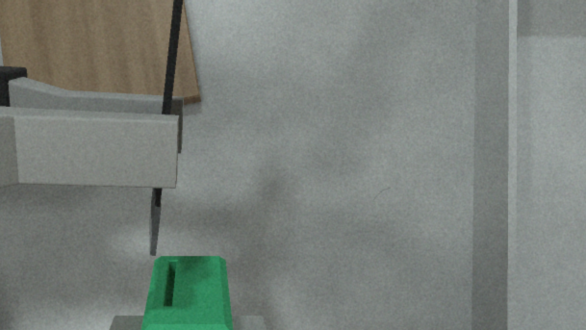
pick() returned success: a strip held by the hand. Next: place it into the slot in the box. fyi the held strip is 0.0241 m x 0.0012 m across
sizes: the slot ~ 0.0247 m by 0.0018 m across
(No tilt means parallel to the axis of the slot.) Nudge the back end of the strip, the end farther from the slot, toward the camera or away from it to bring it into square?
Toward the camera
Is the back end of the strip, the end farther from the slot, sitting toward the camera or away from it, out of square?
Away from it
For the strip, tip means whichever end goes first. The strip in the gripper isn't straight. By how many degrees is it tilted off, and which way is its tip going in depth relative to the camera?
2°, tip toward the camera
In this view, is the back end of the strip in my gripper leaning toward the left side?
No
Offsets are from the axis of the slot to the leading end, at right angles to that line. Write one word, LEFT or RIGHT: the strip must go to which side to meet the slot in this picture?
RIGHT
